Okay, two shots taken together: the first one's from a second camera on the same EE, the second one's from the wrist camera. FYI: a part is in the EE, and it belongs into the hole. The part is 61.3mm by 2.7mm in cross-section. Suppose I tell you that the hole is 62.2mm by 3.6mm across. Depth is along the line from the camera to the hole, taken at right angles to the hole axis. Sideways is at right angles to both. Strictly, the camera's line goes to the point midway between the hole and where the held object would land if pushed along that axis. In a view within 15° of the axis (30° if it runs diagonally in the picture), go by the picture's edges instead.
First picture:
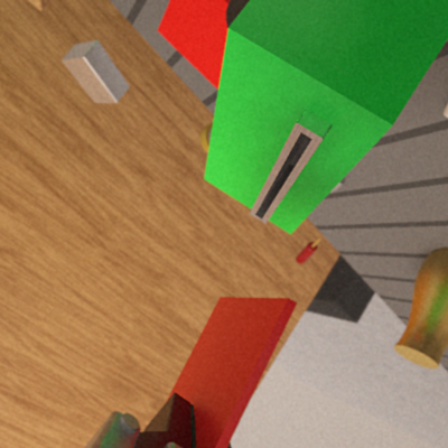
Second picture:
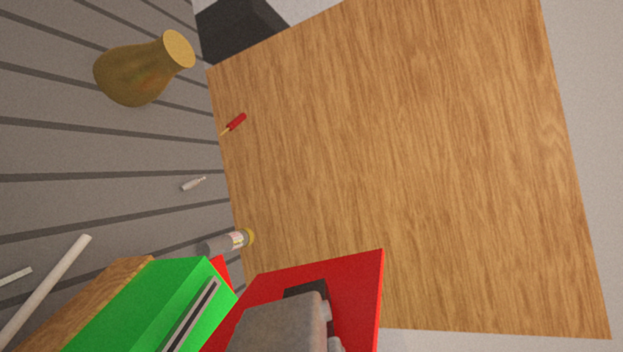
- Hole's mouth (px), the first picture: (277, 185)
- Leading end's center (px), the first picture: (249, 298)
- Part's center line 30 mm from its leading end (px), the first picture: (208, 381)
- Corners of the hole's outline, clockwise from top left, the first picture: (301, 132), (312, 139), (262, 219), (255, 214)
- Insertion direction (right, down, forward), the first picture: [0.56, -0.81, 0.18]
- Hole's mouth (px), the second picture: (184, 330)
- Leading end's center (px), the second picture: (225, 319)
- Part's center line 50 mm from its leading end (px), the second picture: (320, 307)
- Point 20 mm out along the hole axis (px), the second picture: (210, 332)
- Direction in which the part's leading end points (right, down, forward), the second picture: [-0.86, 0.31, 0.40]
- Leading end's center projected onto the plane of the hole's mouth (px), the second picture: (168, 316)
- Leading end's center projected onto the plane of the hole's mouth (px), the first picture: (310, 205)
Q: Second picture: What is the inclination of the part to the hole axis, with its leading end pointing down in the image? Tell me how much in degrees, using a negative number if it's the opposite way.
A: 6
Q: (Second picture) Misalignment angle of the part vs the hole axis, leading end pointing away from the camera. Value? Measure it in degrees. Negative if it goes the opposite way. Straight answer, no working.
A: 4
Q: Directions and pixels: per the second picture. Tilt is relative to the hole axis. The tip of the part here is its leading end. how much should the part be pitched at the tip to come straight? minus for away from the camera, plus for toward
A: +4°
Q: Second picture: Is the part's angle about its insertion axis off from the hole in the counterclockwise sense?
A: No.
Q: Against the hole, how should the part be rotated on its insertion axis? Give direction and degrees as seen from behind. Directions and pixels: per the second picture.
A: Anticlockwise 13°
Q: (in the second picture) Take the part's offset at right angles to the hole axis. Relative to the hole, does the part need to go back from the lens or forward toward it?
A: Back from the lens, 12.2 mm.
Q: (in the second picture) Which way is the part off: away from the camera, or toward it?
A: toward
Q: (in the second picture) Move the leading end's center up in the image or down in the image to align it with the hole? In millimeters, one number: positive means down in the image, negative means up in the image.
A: 5.9
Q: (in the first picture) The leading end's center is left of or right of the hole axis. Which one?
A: Right
